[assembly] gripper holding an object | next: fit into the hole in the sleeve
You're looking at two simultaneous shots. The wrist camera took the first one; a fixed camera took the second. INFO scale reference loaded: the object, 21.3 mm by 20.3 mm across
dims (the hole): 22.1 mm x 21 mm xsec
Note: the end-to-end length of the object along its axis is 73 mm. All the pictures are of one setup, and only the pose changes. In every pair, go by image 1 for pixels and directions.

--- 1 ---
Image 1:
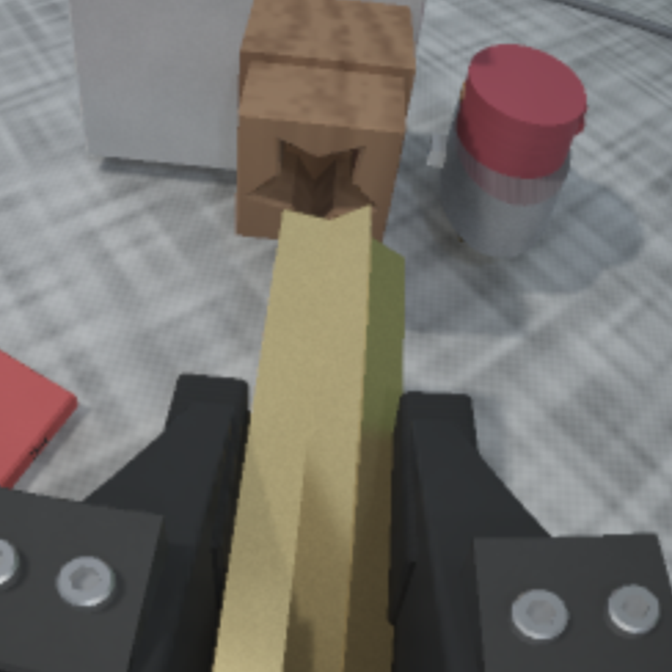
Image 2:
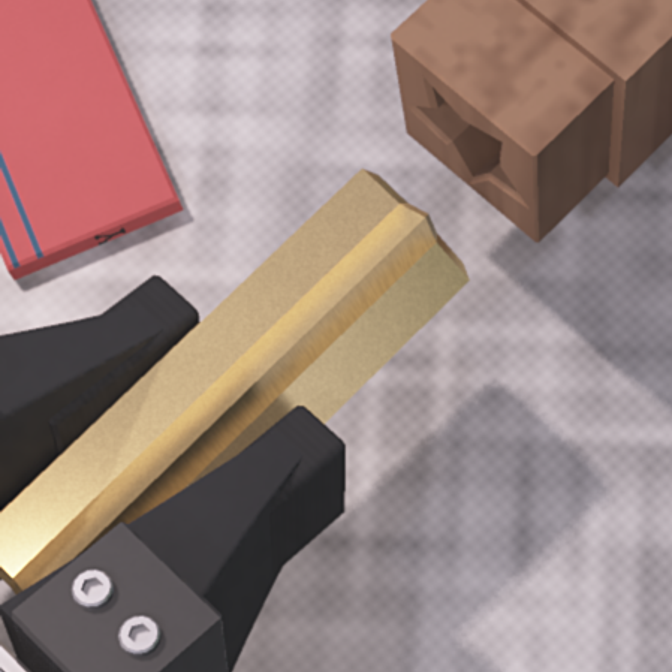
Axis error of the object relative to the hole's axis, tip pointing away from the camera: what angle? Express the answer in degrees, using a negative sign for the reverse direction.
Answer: -3
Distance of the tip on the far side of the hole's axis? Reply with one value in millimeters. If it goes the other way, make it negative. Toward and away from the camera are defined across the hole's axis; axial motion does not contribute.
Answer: -1.6
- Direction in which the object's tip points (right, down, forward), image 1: [0.09, -0.71, 0.70]

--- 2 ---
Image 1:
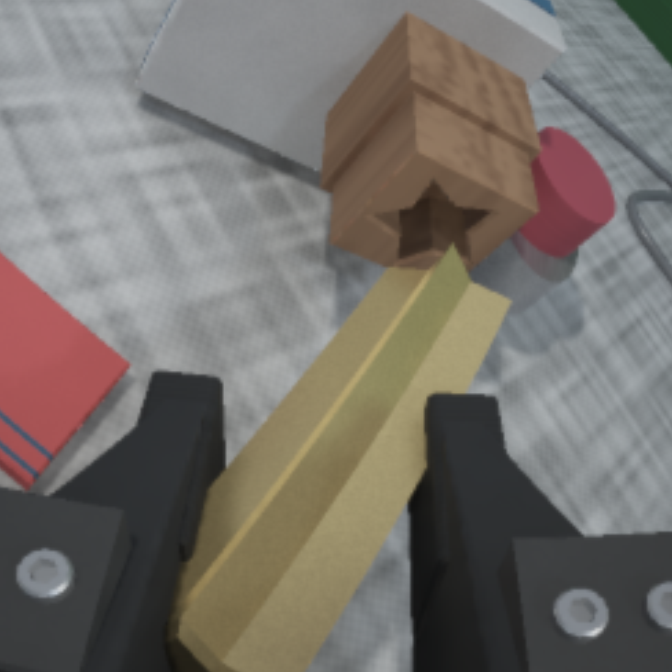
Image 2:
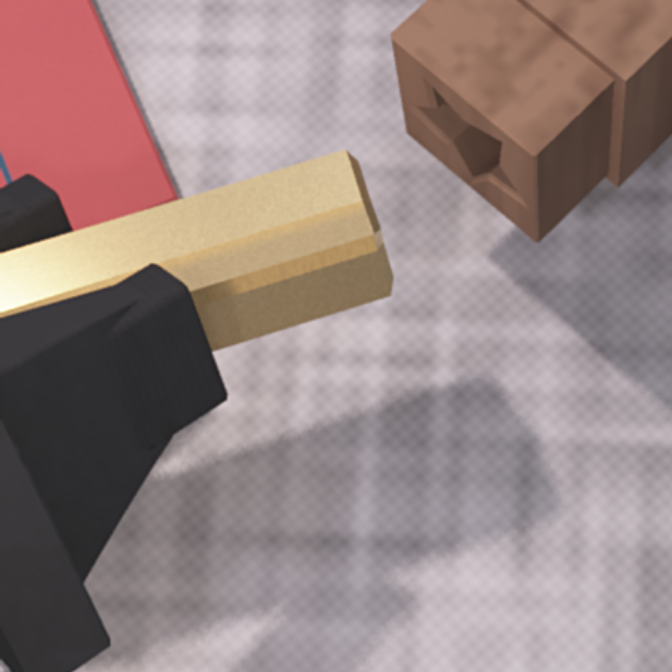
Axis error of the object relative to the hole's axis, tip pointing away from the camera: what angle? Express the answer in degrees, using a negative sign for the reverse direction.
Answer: +19
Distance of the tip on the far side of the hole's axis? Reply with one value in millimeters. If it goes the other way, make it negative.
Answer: -3.0
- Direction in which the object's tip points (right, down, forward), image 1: [0.48, -0.43, 0.77]

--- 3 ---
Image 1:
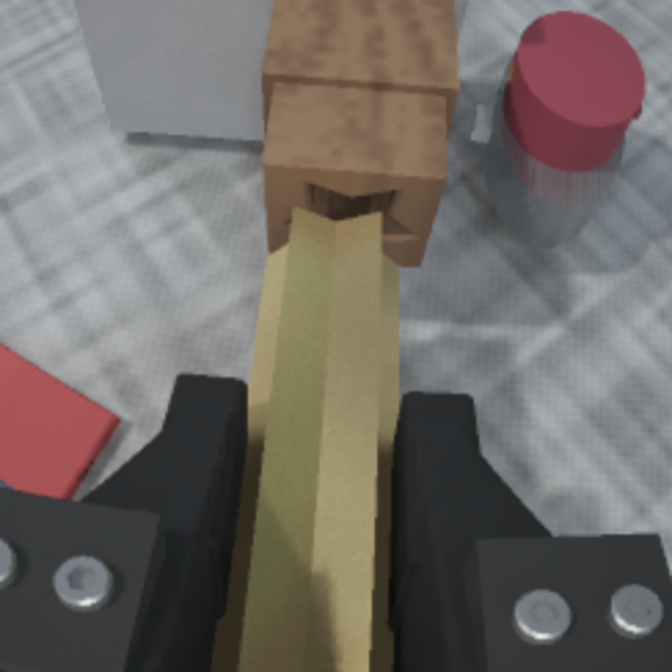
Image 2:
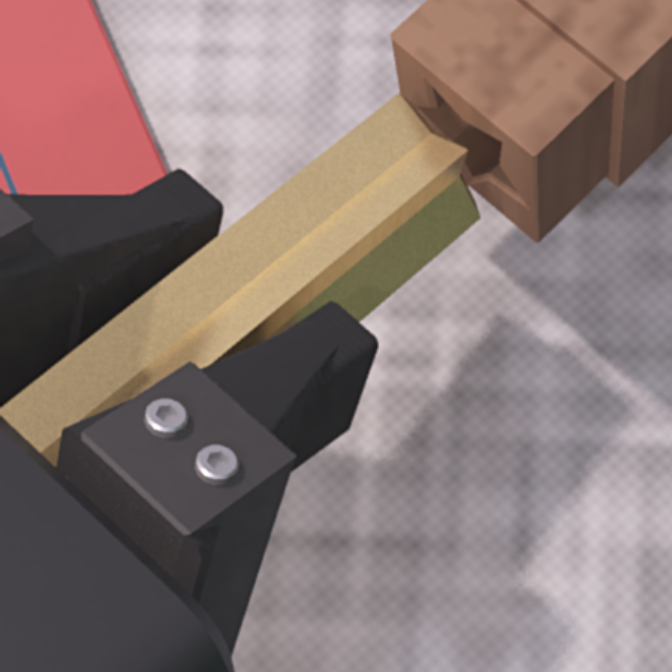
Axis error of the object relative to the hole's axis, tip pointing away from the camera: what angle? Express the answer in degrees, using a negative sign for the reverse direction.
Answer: +11
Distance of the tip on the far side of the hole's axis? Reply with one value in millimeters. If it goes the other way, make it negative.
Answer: -0.2
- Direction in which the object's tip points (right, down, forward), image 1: [0.08, -0.70, 0.71]

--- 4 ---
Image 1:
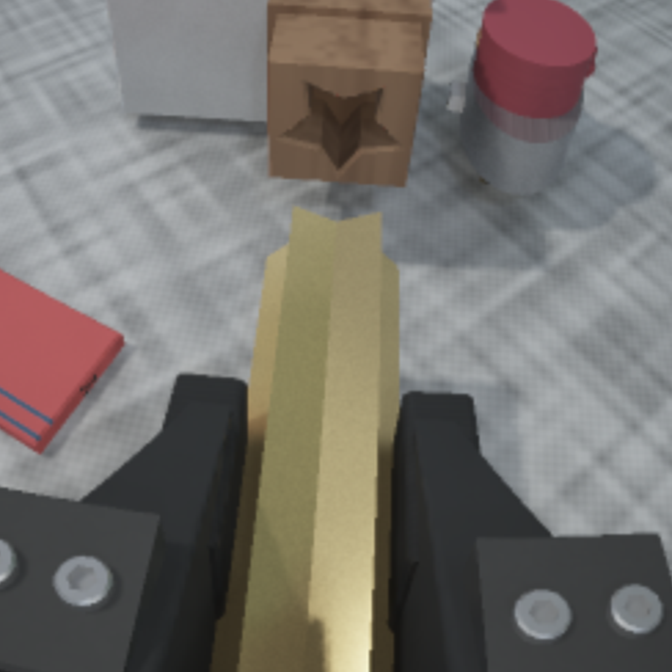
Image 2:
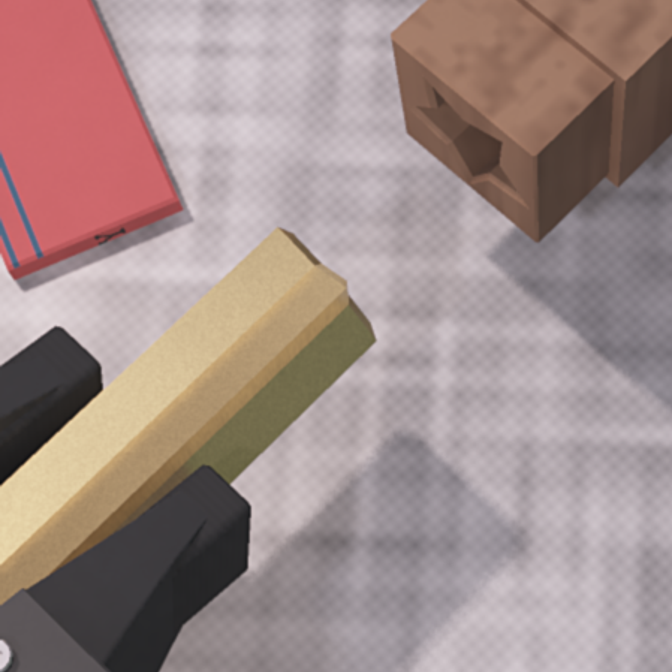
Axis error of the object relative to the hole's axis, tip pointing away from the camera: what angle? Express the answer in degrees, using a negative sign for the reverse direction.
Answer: 0
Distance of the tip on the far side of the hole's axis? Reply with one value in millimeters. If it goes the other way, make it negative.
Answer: 0.0
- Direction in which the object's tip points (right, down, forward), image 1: [0.08, -0.70, 0.71]

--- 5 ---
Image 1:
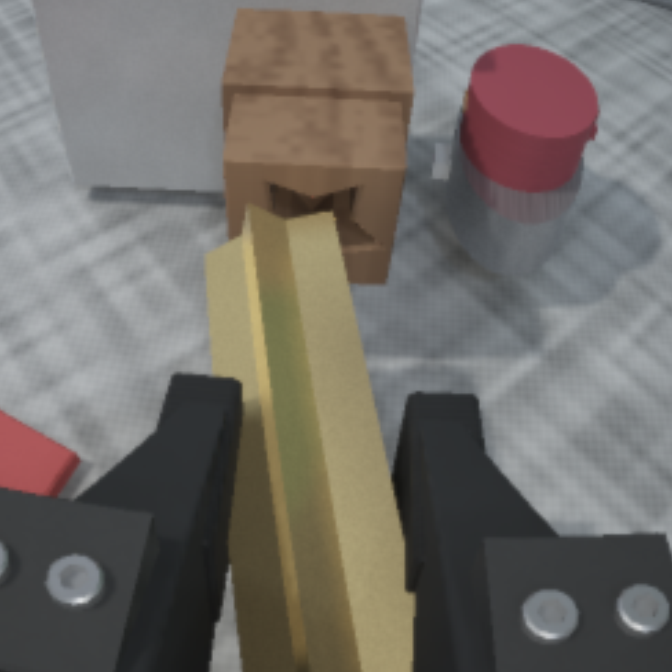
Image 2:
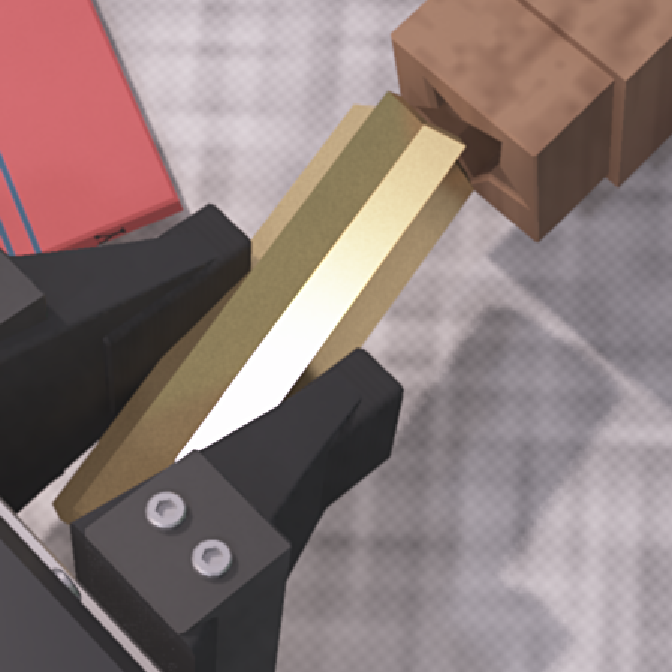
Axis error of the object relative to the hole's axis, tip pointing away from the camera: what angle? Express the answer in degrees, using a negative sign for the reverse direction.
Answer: 0
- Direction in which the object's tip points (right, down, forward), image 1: [-0.14, -0.71, 0.69]
